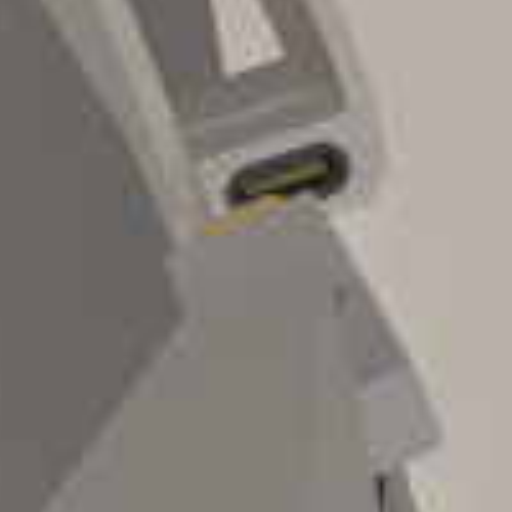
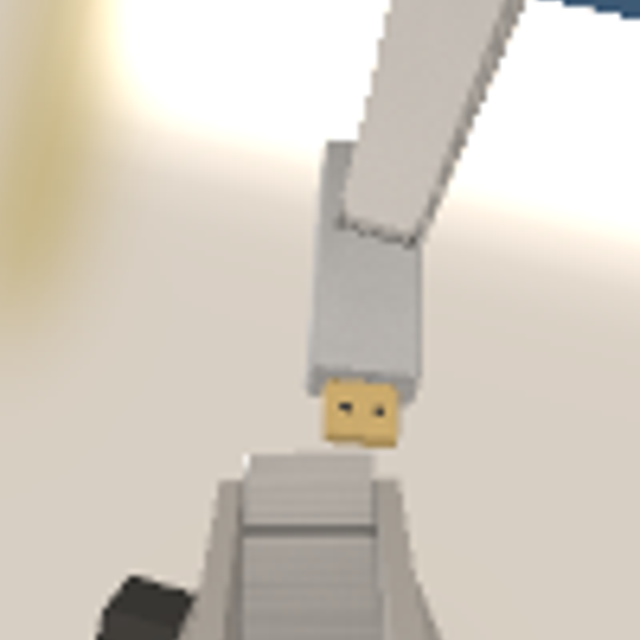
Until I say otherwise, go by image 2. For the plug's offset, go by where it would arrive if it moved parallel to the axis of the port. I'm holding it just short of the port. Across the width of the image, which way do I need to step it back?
To the left.

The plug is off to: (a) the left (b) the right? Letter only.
b

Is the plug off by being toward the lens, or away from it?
Away from the lens, 0.8 mm.

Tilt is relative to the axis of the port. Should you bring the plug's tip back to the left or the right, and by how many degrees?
The right, 3°

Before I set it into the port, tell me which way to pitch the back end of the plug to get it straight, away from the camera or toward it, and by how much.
Toward the camera by 5°

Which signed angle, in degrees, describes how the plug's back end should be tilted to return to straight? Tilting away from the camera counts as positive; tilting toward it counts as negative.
-5°
